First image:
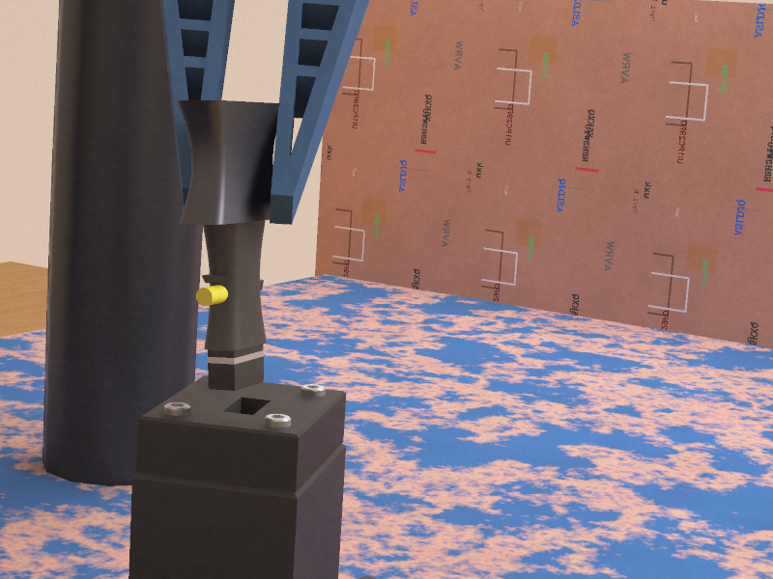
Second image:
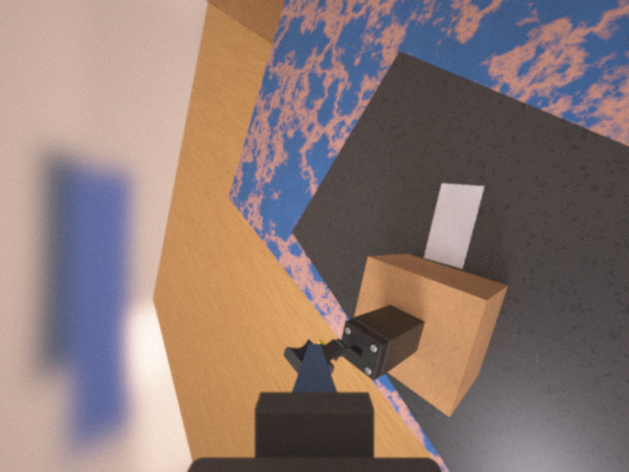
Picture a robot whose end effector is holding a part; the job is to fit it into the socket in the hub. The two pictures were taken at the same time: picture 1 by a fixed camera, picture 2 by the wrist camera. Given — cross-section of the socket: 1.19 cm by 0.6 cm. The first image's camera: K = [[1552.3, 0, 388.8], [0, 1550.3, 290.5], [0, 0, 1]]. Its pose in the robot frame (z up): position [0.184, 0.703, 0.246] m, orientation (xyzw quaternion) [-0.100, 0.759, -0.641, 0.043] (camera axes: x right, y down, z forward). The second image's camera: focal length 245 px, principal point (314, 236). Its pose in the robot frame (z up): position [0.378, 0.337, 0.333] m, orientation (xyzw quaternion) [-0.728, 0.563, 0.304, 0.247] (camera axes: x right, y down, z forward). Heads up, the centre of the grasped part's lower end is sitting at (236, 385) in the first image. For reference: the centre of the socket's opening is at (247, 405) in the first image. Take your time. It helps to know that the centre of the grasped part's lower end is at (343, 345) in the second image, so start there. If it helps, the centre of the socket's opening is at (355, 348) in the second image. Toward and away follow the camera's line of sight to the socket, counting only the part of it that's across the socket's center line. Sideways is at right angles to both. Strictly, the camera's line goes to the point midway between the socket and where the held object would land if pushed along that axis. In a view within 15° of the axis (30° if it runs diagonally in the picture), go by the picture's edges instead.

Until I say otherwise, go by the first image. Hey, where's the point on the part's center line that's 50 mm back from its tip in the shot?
(233, 110)

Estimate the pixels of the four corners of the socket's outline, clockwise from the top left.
(222, 411), (241, 397), (271, 400), (253, 415)

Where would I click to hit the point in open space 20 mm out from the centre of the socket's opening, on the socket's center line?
(252, 301)

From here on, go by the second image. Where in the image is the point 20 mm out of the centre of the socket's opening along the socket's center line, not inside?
(339, 357)

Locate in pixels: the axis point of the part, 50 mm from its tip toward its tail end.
(299, 365)

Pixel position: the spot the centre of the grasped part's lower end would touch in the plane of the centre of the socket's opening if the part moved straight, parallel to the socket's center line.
(347, 343)

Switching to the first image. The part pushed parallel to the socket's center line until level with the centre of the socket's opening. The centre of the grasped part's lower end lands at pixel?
(235, 416)

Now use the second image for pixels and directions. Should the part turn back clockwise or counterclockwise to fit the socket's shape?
counterclockwise

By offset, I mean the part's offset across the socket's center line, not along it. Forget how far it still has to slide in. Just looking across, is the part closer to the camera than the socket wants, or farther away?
farther away

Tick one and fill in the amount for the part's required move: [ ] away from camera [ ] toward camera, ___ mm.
Toward camera, 5.8 mm

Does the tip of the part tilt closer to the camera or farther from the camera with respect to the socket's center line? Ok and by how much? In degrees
farther, 6 degrees

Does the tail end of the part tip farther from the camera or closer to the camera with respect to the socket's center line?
closer

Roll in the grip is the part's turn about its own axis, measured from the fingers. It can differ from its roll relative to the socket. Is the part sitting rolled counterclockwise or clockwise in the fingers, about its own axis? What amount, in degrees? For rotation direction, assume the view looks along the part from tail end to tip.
clockwise, 25 degrees

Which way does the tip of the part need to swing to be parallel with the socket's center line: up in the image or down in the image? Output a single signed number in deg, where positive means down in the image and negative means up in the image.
0
